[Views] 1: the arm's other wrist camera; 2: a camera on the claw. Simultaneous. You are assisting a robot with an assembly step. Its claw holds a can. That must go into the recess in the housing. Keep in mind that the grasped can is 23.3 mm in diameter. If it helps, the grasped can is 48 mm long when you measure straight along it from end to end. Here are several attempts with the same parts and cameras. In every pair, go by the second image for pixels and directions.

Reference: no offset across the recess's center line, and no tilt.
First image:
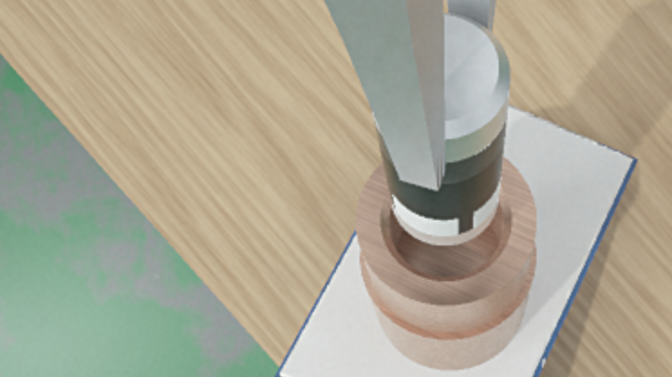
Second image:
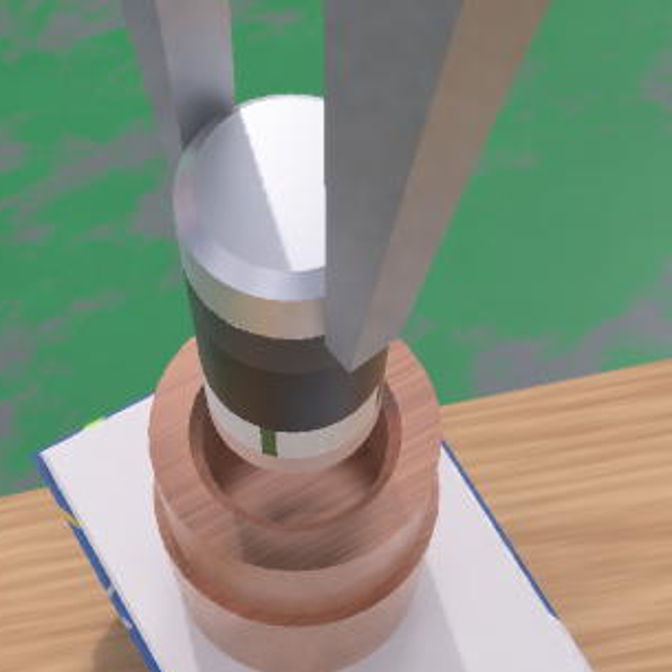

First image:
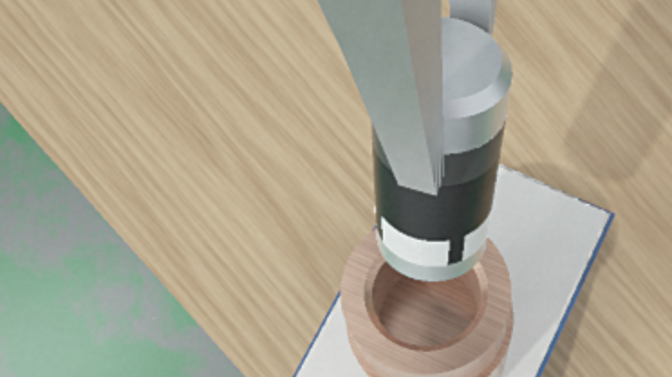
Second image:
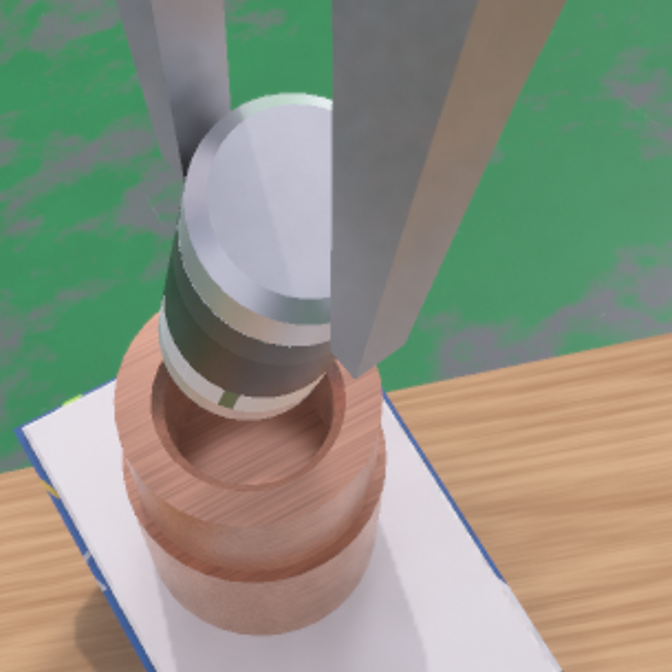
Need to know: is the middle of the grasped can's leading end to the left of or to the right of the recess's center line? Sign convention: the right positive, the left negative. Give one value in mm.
0
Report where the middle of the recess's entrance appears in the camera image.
(248, 399)
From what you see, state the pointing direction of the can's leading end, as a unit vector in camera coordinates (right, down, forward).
[-0.19, 0.04, 0.98]

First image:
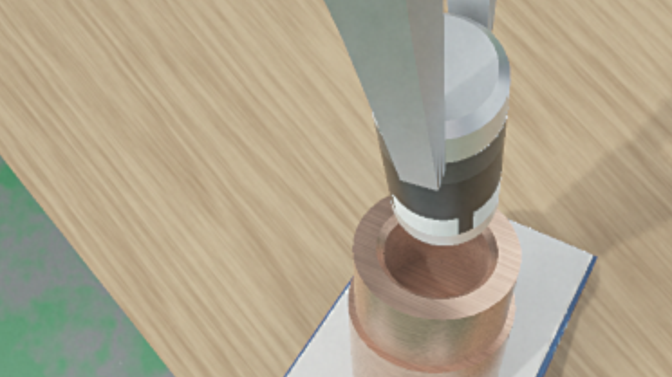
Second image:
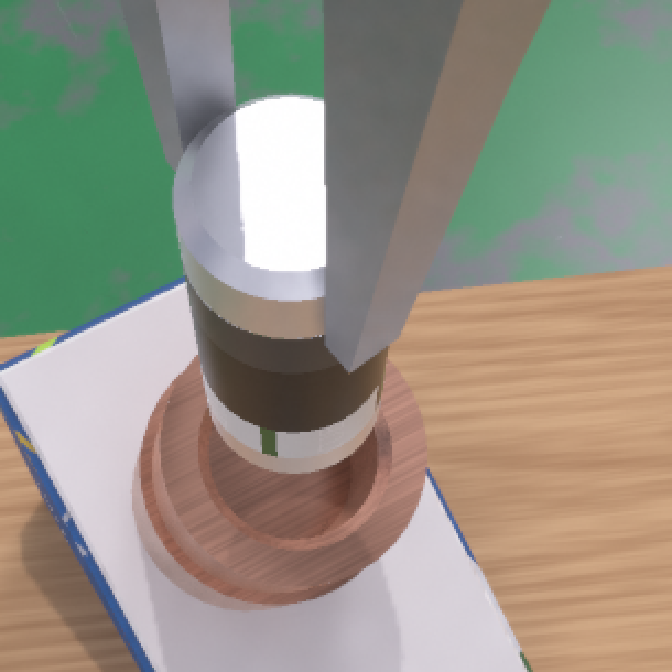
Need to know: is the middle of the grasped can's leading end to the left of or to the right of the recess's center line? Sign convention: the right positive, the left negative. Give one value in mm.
-5
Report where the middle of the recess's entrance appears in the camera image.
(296, 451)
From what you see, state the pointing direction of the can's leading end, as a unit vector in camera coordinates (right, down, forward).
[-0.01, 0.24, 0.97]

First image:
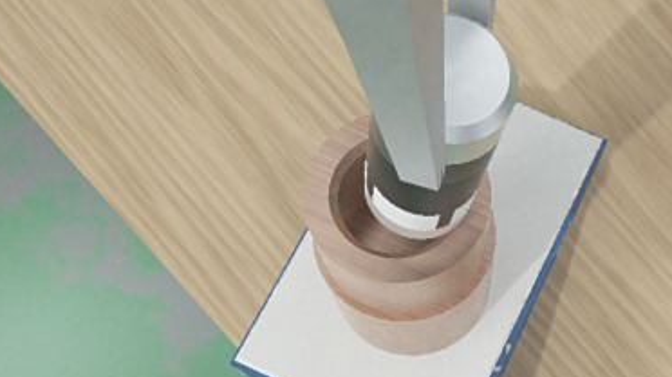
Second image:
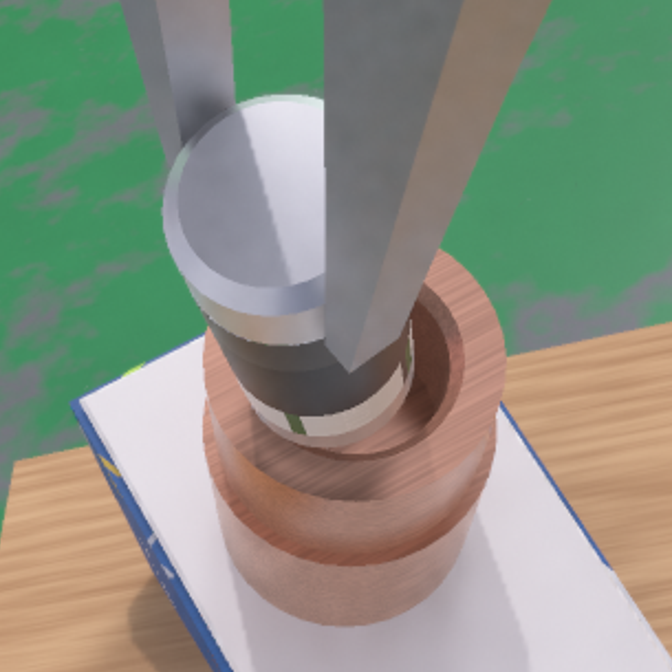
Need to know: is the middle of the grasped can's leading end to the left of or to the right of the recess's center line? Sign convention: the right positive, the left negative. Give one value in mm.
-3
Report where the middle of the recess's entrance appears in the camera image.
(354, 358)
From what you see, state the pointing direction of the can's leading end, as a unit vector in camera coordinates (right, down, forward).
[0.12, 0.14, 0.98]

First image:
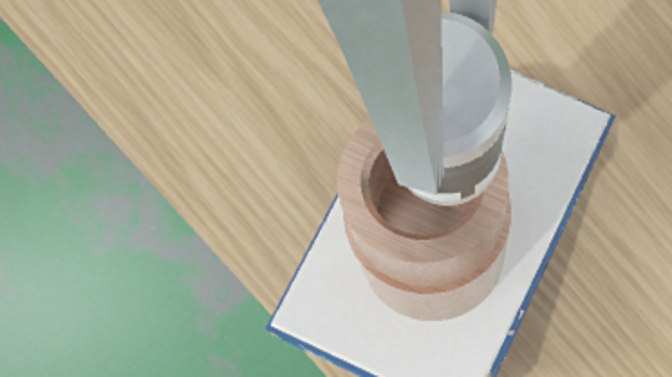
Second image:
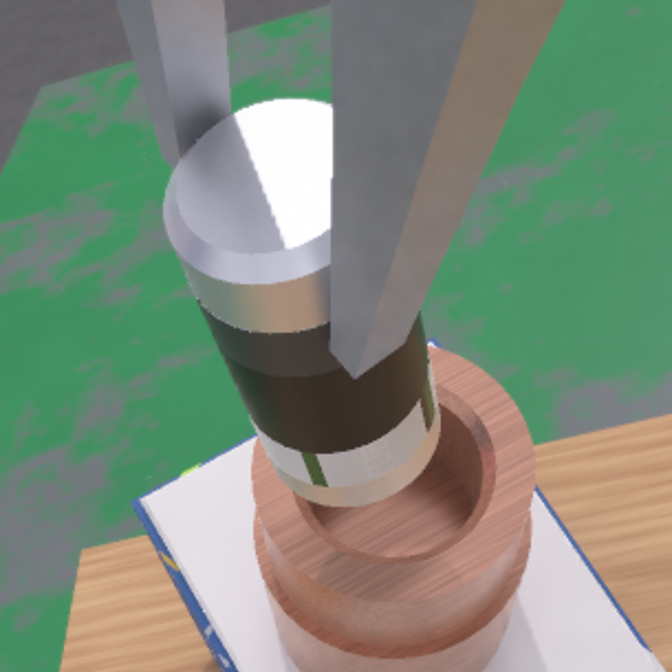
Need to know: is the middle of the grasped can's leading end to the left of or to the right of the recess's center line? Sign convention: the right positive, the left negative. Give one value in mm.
-5
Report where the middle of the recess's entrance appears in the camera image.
(392, 467)
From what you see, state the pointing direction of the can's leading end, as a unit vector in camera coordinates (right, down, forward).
[0.20, 0.38, 0.90]

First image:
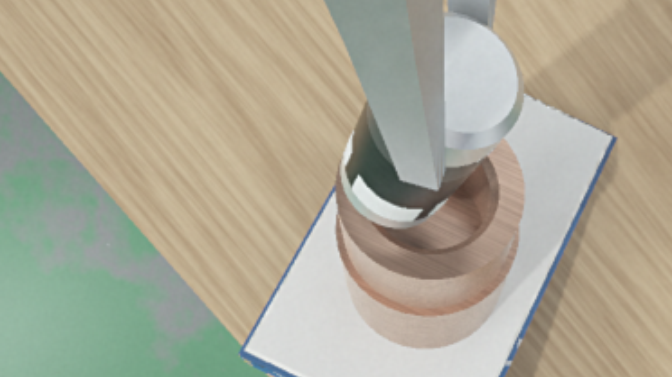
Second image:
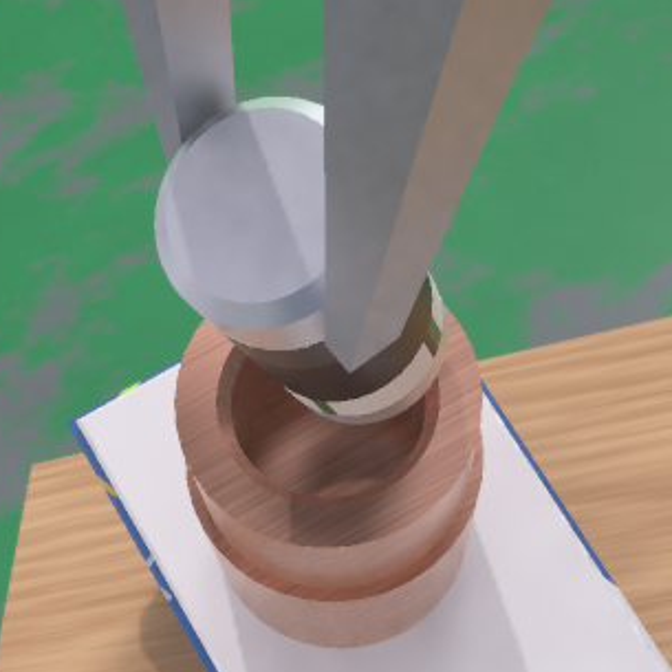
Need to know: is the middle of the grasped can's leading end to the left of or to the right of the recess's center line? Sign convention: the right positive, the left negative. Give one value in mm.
6
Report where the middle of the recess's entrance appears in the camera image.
(327, 399)
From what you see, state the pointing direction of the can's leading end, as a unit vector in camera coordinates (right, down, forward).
[0.25, 0.04, 0.97]
